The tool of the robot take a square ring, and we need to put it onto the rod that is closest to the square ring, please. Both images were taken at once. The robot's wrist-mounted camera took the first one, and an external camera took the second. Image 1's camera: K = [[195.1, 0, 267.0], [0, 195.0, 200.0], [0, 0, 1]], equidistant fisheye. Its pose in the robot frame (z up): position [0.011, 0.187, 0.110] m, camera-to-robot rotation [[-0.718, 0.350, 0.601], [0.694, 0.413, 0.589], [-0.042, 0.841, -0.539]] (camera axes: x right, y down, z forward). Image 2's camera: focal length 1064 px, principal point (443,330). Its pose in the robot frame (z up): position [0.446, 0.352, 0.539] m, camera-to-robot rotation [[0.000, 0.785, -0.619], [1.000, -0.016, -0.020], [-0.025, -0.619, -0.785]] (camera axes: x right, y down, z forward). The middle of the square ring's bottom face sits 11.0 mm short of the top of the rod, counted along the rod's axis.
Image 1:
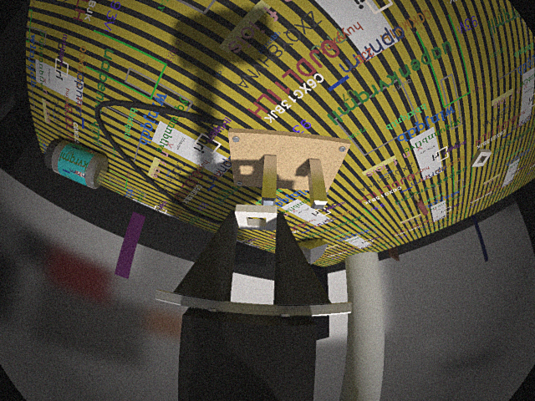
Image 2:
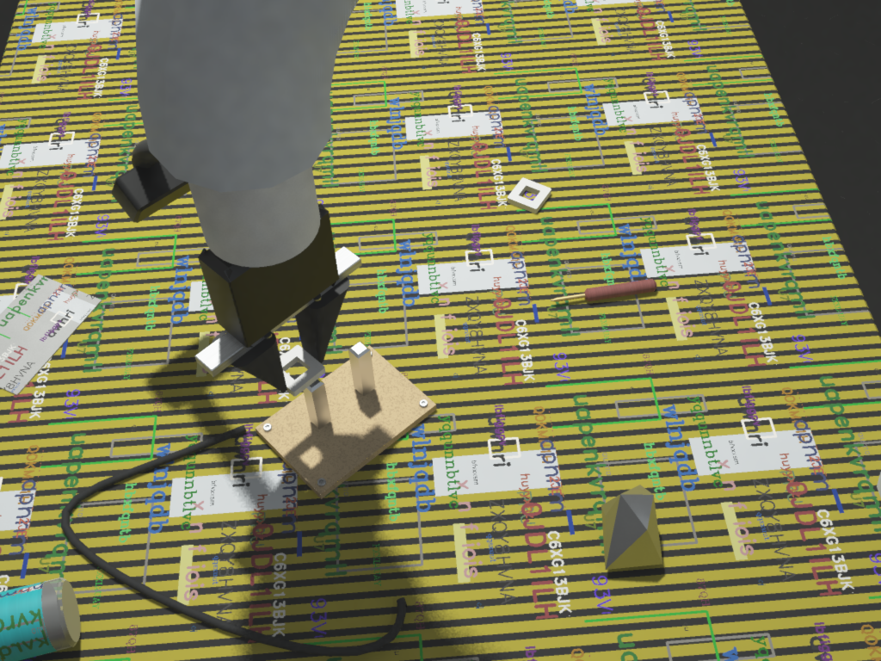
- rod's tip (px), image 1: (268,203)
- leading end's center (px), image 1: (257,214)
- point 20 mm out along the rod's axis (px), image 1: (267,231)
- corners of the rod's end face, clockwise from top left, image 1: (263,200), (273,201), (272,206), (263,205)
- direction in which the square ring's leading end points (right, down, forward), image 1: [0.04, -0.84, 0.54]
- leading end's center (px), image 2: (296,373)
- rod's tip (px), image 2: (312,381)
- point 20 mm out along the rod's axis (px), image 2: (308,360)
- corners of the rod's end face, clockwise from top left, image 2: (304,381), (313,375), (320,381), (311,387)
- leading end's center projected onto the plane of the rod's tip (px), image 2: (299,384)
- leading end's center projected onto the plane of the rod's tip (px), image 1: (258,199)
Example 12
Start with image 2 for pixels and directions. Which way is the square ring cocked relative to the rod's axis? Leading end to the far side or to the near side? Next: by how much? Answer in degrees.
0°
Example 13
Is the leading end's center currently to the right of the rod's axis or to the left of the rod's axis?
left
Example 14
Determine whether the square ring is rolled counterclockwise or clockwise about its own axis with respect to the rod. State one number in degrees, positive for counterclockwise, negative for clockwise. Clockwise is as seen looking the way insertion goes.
3
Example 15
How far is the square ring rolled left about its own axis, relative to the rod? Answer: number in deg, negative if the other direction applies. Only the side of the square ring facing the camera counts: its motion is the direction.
-3
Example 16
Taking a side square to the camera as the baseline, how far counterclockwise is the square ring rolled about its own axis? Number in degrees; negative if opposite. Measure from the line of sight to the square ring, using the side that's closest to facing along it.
31
